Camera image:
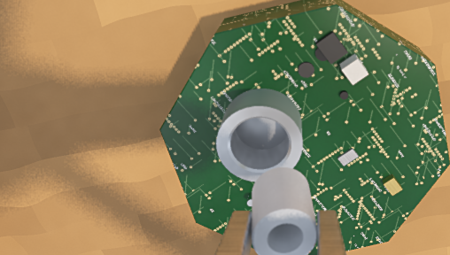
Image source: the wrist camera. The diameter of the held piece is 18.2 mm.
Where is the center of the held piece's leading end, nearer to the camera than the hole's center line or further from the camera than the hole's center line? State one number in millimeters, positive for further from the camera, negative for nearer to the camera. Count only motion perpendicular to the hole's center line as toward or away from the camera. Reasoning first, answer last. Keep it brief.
Leading end at (280, 191), hole at (259, 145)
Gap along the axis ≈ 23.1 mm
Pushed straight in, it lands at (282, 152)
Its miss has a component of 5.9 px further from the camera
Scale that way ≈ 2.39 px/mm
Offset = 5.9 / 2.39 = 2.5 mm
Answer: 2.5
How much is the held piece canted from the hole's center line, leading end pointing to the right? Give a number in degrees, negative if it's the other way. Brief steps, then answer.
Leading end at (280, 191)
20 mm back along its center line: (285, 238)
If it were straight, that would be at (279, 238)
The difference has a component of 6.0 px to the right
At about 3.67 px/mm, that's 6.0 / 3.67 = 1.6 mm
Its rear end leans asin(1.6 / 20) = 5° that way, so its leading end points to the left
Answer: -5
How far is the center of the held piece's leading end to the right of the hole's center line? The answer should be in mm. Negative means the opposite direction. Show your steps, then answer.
Leading end at (280, 191), hole at (259, 145)
Gap along the axis ≈ 23.1 mm
Pushed straight in, it lands at (282, 152)
Its miss has a component of 23.1 px to the right
Scale that way ≈ 2.72 px/mm
Offset = 23.1 / 2.72 = 8.5 mm
Answer: 8.5
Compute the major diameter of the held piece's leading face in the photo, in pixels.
57
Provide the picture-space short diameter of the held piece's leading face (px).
48
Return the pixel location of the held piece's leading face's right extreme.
(309, 192)
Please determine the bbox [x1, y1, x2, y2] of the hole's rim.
[229, 118, 289, 170]
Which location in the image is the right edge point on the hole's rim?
(289, 147)
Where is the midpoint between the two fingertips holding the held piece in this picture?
(284, 224)
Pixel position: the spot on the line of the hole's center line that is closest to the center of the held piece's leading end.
(254, 183)
